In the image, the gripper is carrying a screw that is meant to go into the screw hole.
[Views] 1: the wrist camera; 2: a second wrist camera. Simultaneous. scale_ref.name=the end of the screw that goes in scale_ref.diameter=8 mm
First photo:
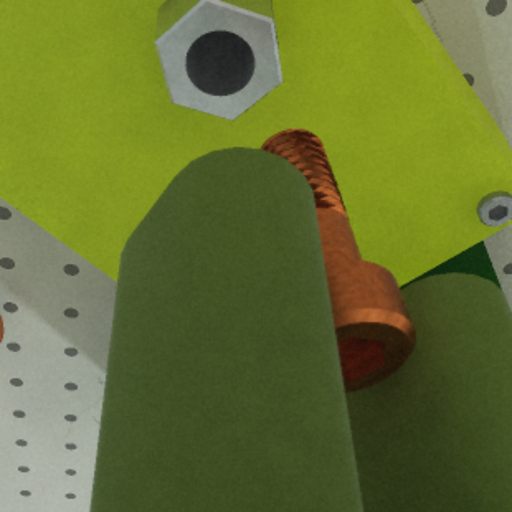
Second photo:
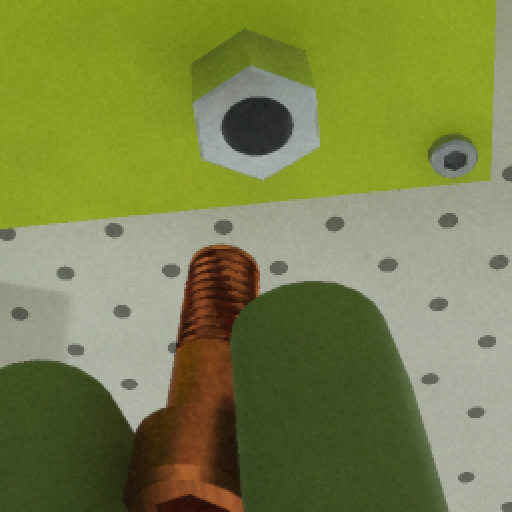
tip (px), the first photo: x=289, y=155
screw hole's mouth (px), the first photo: x=220, y=64
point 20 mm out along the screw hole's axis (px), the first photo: x=222, y=152
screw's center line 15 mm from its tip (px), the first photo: x=318, y=250
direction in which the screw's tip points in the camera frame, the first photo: [-0.14, -0.78, 0.61]
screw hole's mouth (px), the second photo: x=257, y=126
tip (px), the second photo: x=224, y=268
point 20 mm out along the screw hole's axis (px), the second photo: x=273, y=231
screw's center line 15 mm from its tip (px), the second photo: x=211, y=382
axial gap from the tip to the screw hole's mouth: 19.3 mm
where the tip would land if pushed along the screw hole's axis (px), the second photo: x=216, y=164
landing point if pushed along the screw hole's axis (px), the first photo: x=278, y=70

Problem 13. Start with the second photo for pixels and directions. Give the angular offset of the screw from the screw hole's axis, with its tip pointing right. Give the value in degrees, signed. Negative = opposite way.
8

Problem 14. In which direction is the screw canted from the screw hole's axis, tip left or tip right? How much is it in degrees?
8° right

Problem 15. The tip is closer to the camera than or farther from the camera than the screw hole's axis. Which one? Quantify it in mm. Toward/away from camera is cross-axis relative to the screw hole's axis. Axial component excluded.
5.2 mm farther

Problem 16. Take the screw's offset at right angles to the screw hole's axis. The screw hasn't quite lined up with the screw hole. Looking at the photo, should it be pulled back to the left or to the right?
It should be pulled back to the right.

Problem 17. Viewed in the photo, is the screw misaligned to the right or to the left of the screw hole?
Left

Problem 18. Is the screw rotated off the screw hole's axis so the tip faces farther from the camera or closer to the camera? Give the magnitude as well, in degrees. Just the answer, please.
2° closer

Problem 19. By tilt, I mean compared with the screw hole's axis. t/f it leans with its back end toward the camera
false

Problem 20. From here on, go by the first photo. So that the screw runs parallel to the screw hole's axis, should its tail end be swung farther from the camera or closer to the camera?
closer

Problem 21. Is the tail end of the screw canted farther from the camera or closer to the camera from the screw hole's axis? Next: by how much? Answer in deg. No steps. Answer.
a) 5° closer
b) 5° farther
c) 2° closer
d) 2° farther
b
